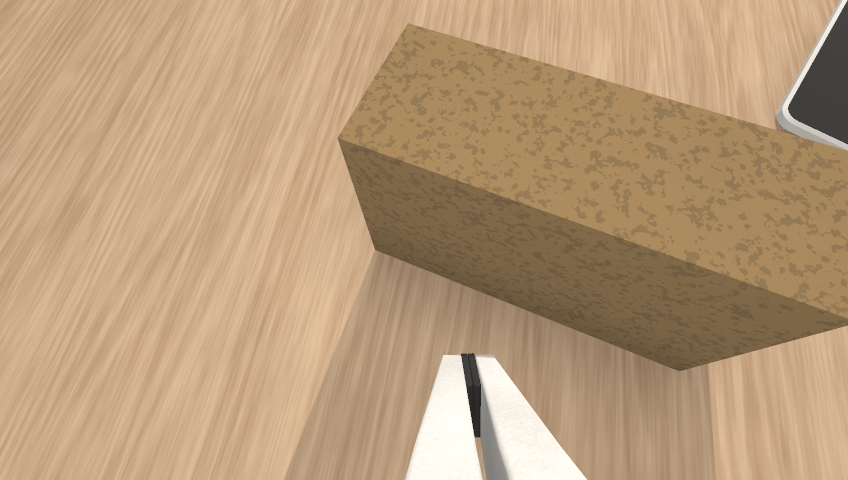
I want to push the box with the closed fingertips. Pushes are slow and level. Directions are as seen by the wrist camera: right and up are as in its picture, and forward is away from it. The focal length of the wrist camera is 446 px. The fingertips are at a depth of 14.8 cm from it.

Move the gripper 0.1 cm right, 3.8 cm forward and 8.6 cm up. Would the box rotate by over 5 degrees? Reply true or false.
true

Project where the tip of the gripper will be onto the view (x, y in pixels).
(460, 141)

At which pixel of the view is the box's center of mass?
(557, 215)

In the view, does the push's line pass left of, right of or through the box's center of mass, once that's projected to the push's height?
Left of it

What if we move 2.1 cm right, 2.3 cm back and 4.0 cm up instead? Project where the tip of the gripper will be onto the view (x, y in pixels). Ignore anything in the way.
(549, 259)

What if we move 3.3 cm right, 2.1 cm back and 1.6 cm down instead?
(590, 453)

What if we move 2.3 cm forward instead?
(461, 358)
